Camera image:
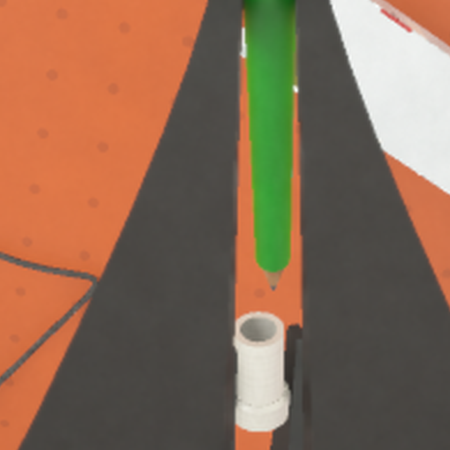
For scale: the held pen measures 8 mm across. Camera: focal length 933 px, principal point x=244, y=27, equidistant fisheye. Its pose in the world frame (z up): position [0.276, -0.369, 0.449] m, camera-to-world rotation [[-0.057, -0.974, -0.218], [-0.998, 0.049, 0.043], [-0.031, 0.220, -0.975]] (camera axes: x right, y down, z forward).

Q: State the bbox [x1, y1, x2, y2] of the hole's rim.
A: [240, 316, 276, 342]
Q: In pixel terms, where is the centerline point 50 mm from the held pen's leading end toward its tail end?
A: x=272, y=183
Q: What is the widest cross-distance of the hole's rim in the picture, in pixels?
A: 37 px
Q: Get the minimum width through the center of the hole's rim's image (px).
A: 25 px
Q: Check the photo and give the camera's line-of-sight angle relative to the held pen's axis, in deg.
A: 24.9 degrees
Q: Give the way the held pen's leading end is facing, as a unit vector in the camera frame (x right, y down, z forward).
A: [0.03, 0.66, 0.75]
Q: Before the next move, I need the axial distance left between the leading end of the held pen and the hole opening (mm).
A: 13.9 mm
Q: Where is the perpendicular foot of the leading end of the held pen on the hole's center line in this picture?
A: x=257, y=288
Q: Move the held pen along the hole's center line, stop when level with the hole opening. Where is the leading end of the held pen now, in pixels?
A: x=273, y=330
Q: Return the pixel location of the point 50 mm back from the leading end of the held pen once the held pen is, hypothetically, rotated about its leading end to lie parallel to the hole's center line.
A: x=272, y=114
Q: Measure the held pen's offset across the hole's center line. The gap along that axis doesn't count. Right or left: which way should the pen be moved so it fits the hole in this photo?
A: left
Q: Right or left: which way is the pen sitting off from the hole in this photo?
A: right
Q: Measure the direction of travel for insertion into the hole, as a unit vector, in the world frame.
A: [-0.97, 0.04, -0.22]
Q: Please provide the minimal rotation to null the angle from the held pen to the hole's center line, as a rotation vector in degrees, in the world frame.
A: [1, 23, 0]
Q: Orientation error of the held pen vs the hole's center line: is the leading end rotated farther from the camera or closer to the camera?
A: farther
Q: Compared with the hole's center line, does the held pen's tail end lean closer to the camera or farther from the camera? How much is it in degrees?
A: closer, 23.5 degrees
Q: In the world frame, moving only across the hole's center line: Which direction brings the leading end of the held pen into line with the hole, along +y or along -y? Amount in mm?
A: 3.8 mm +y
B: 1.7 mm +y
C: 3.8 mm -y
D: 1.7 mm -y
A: A
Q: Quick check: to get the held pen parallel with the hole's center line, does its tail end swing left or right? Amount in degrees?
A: right, 0.5 degrees
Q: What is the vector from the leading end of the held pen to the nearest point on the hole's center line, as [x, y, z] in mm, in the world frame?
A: [0.2, 3.8, -0.3]
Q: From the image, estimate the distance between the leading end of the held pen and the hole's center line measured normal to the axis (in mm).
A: 3.8 mm
